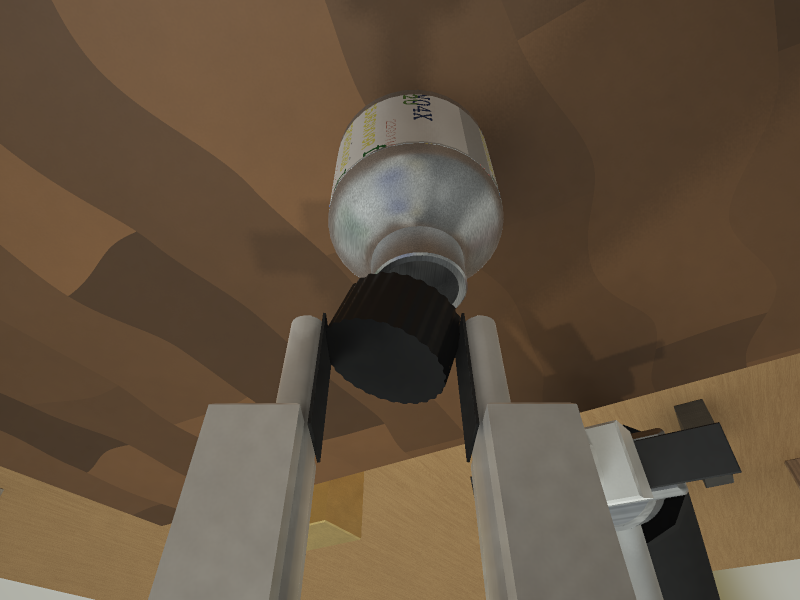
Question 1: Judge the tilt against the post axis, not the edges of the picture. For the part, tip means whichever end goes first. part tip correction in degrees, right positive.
-20
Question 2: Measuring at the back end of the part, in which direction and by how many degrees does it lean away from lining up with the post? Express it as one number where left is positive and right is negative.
+20°
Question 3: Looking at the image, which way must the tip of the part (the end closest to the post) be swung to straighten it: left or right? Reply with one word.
left
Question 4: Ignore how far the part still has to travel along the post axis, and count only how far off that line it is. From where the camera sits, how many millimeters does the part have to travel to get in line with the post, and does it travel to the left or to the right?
4.6 mm, to the right
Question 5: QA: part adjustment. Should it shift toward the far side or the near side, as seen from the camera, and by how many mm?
Near side, 3.6 mm
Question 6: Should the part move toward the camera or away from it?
toward
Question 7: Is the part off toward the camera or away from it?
away
